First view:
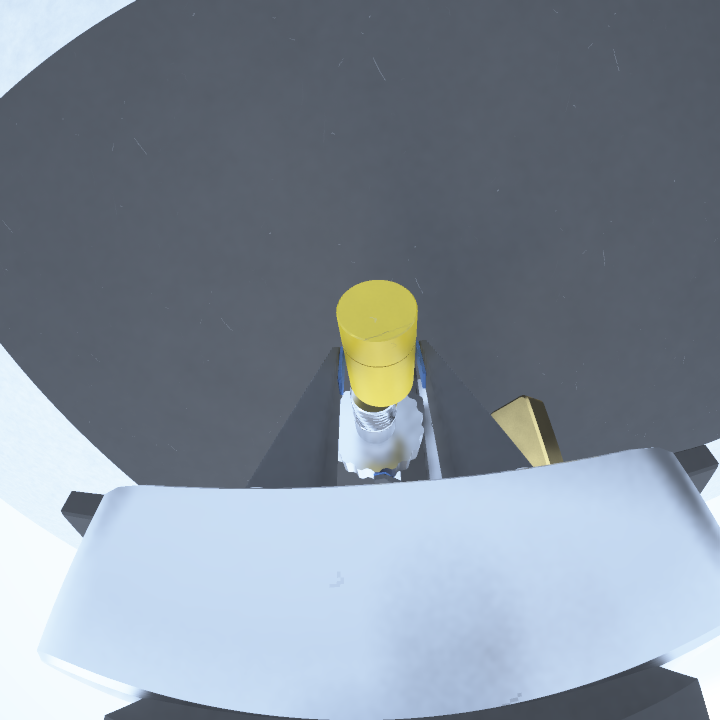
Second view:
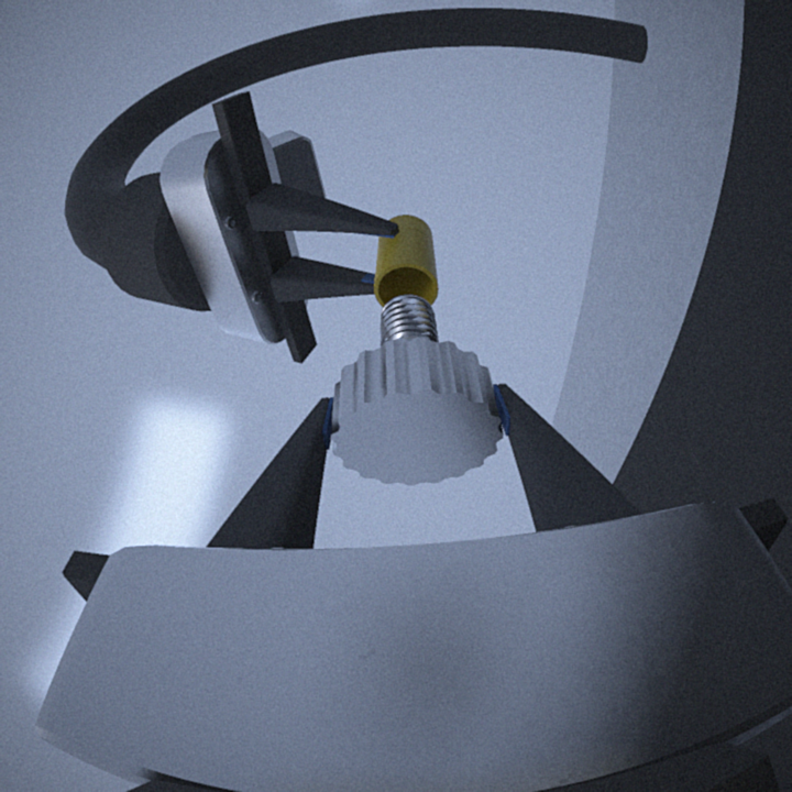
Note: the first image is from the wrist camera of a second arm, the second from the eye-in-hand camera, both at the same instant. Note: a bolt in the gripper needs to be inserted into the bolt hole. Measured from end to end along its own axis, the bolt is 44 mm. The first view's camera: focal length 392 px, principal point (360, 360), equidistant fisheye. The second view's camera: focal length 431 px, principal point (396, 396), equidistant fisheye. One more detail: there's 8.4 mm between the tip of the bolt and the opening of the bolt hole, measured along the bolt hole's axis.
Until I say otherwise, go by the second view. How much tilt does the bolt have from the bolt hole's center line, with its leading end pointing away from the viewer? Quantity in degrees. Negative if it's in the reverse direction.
-1
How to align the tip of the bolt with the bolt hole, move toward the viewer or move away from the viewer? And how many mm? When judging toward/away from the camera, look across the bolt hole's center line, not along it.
2.9 mm toward
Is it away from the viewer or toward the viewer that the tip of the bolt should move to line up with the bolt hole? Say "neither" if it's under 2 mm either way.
Toward
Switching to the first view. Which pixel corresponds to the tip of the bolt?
(373, 391)
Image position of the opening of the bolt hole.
(381, 378)
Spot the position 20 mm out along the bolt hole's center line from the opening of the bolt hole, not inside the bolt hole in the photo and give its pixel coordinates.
(383, 407)
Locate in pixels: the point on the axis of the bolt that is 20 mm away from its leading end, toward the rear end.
(375, 415)
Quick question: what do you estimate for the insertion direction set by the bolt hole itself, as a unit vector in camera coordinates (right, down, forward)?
[-0.08, -0.54, -0.84]
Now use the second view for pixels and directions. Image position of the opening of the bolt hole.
(406, 290)
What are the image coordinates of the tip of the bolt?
(407, 315)
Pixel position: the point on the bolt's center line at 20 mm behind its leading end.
(411, 365)
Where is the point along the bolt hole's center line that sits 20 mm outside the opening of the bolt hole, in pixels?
(406, 334)
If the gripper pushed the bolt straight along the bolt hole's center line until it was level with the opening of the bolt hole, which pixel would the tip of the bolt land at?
(407, 298)
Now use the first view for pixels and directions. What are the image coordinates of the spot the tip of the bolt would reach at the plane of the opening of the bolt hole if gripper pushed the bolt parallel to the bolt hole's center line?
(372, 379)
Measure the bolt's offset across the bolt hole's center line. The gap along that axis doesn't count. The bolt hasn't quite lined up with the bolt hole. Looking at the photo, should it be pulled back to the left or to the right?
It should be pulled back to the right.
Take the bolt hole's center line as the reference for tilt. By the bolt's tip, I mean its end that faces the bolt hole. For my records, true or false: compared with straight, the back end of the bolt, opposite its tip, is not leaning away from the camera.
False
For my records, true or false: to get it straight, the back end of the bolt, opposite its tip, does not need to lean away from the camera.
True
